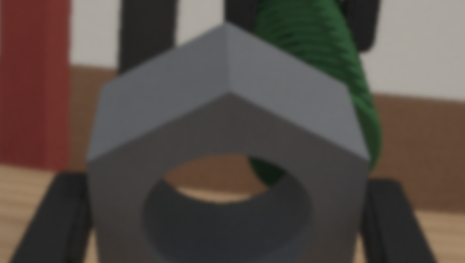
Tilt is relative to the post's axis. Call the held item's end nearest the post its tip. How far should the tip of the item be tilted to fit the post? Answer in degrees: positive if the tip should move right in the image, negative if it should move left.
+2°
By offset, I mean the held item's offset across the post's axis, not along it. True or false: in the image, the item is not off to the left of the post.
False
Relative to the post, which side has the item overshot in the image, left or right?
Left
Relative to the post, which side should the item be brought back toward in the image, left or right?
Right
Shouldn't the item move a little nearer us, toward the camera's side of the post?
No
